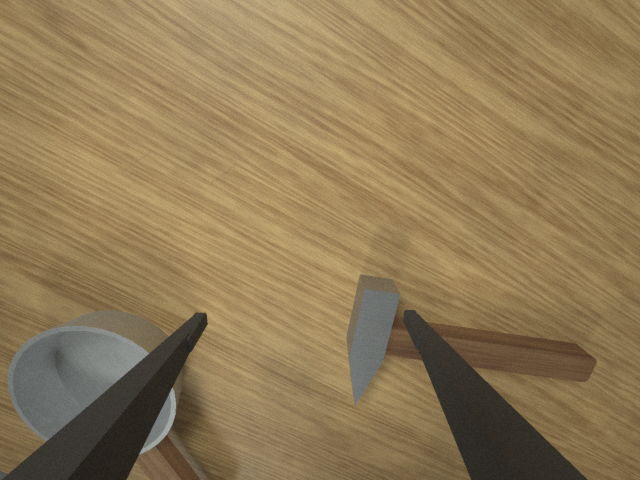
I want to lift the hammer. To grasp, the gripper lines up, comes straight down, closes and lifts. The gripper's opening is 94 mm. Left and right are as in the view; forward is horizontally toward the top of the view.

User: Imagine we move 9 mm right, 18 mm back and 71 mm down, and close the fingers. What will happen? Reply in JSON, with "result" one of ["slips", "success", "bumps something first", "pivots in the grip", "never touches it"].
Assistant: {"result": "bumps something first"}

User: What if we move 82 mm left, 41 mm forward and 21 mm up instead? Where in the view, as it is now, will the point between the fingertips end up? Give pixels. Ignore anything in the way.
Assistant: (87, 250)

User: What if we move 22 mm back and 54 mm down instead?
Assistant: (308, 304)

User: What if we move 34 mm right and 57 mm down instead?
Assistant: (361, 271)

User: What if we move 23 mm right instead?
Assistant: (353, 317)

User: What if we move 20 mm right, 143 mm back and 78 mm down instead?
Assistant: (335, 421)

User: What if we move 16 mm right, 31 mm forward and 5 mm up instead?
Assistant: (340, 260)

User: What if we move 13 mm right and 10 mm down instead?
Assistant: (332, 307)

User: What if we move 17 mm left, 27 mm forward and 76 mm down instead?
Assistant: (284, 224)
